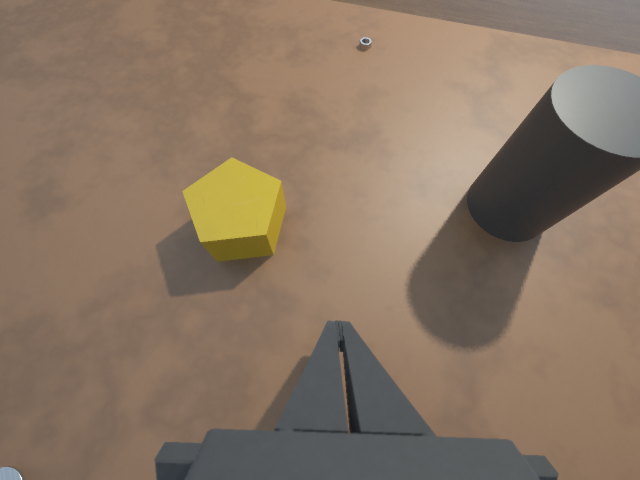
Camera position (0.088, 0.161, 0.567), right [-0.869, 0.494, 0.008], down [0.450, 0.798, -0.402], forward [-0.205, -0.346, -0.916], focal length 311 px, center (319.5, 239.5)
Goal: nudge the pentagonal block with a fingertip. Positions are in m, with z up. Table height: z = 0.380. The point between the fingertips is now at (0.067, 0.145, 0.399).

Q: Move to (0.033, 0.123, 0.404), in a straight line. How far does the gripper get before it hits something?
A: All the way

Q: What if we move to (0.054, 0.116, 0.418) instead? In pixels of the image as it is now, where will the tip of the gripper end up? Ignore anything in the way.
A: (333, 256)

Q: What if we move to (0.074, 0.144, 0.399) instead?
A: (325, 331)

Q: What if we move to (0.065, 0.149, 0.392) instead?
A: (343, 333)

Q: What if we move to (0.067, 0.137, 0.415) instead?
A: (331, 306)
